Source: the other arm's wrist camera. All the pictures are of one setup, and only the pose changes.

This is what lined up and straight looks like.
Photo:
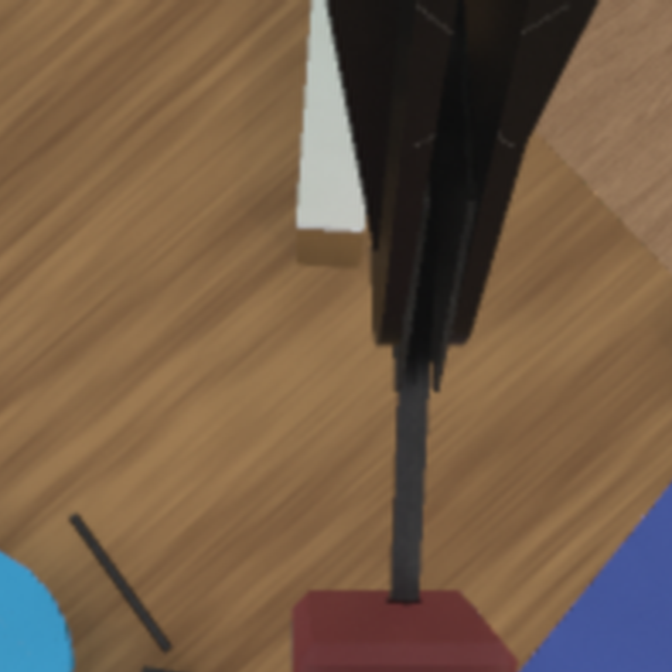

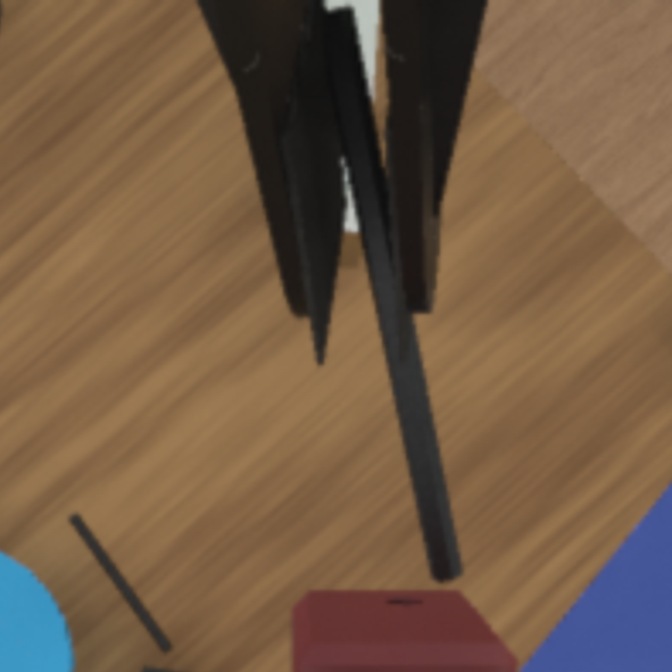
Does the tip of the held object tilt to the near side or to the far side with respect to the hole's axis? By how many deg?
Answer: 6.3 degrees to the far side

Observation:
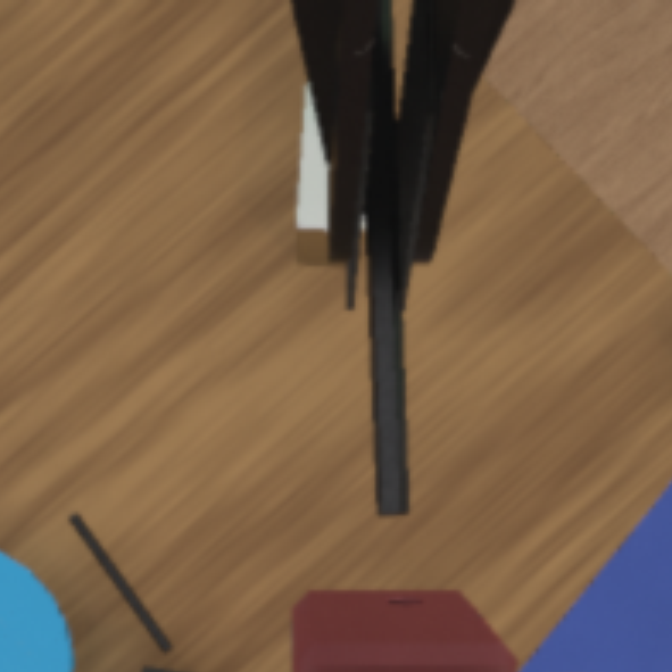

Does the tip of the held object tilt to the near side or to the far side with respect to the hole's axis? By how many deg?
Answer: 8.9 degrees to the near side

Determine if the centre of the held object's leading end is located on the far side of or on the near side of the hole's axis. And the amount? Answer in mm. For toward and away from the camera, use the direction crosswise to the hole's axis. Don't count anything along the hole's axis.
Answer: 0.2 mm to the near side

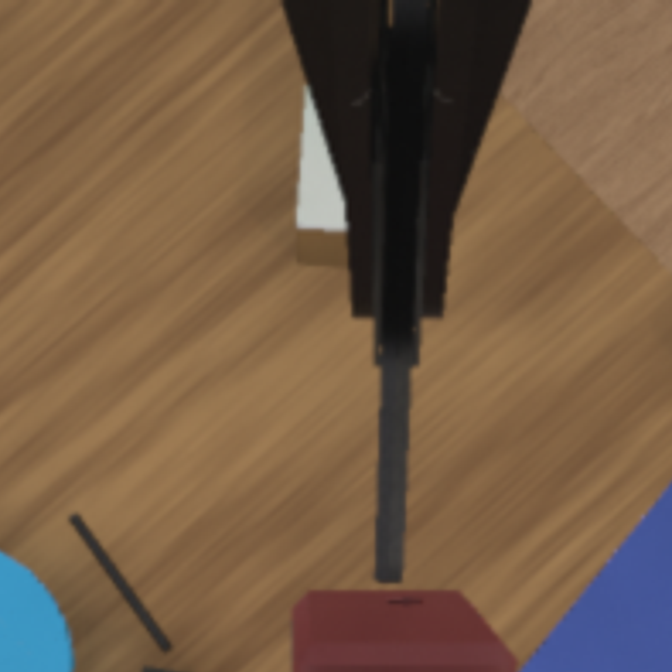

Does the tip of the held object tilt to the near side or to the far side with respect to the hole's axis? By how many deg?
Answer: 0.0 degrees

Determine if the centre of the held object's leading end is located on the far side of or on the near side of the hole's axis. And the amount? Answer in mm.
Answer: 1.4 mm to the near side

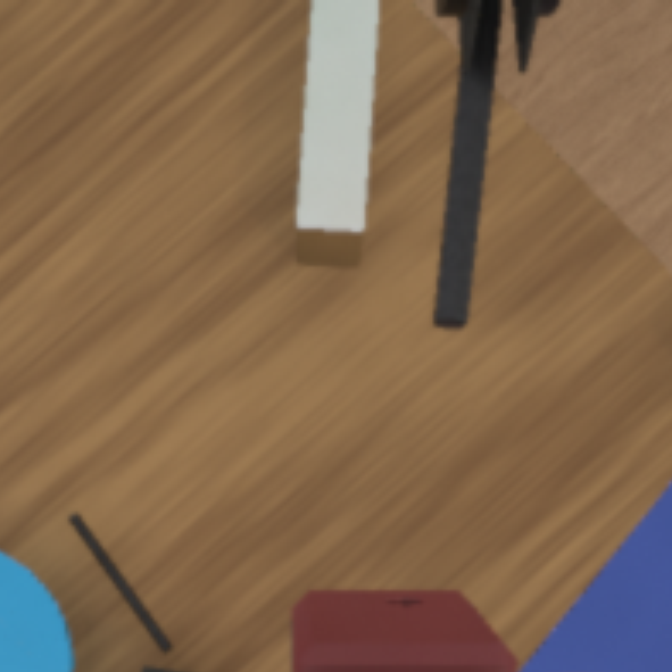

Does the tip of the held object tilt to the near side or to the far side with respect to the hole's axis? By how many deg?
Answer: 9.2 degrees to the near side

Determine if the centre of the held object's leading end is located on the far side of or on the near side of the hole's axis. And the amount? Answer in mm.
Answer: 4.6 mm to the near side

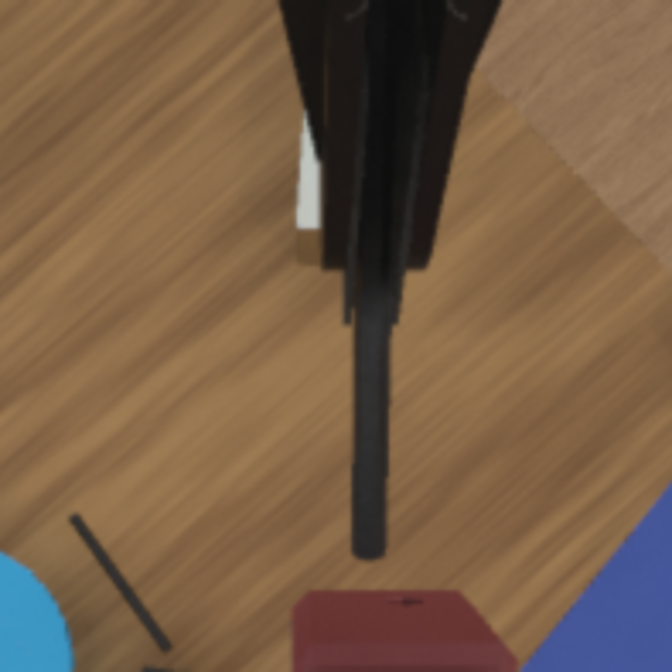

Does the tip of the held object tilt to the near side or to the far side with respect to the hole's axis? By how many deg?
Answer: 6.6 degrees to the far side

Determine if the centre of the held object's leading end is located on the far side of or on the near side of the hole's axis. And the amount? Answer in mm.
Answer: 6.7 mm to the near side

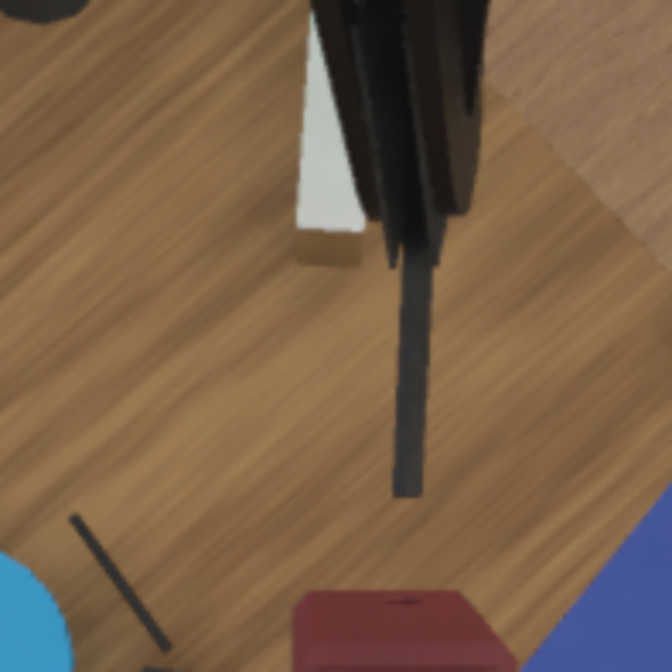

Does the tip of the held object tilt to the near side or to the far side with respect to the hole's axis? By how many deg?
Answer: 2.6 degrees to the near side

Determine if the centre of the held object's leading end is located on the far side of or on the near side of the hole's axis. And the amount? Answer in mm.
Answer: 1.8 mm to the far side
